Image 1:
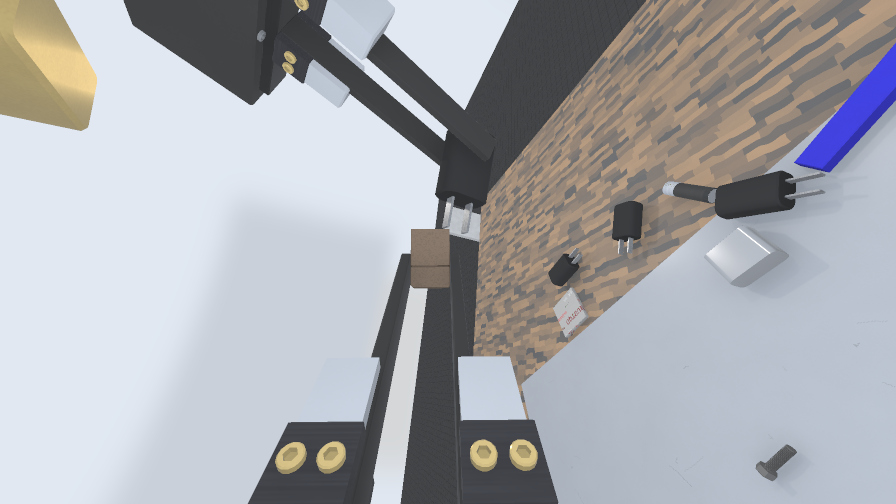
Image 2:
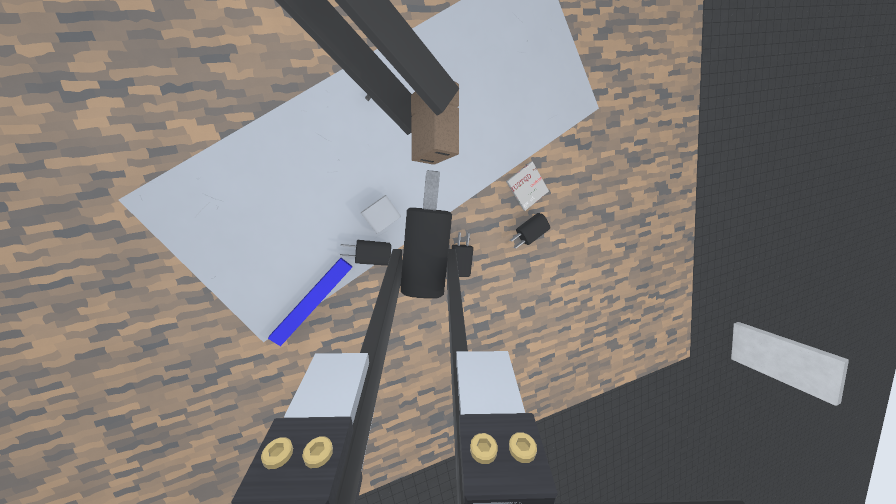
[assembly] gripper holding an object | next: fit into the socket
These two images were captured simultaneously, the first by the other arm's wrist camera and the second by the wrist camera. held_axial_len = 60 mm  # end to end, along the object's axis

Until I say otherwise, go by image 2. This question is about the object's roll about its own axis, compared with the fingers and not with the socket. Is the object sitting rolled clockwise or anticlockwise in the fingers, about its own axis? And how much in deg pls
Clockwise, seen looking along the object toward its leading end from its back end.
4 degrees clockwise

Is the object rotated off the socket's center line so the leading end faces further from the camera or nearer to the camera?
Nearer

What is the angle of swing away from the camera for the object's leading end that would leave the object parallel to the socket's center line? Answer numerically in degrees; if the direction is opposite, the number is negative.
8

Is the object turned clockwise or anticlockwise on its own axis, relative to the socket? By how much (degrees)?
29 degrees anticlockwise

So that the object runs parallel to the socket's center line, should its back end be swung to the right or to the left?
Right

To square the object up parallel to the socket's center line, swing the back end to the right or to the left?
Right

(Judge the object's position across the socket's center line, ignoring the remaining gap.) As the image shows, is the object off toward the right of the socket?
No

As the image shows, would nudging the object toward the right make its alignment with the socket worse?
No

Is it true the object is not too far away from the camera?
No

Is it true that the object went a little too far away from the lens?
Yes
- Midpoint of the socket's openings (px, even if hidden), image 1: (430, 231)
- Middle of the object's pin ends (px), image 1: (455, 230)
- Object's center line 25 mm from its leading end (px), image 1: (462, 189)
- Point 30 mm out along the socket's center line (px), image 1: (430, 180)
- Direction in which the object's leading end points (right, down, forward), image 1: [-0.17, 0.97, -0.17]
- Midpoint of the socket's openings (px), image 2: (434, 157)
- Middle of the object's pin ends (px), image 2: (432, 172)
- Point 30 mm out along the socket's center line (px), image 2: (434, 225)
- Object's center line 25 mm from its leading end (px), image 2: (428, 222)
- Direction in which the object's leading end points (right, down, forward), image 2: [0.10, -0.98, -0.15]
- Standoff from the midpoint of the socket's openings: 3 mm
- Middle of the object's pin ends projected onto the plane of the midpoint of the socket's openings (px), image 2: (432, 166)
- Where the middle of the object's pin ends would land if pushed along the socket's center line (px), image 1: (455, 234)
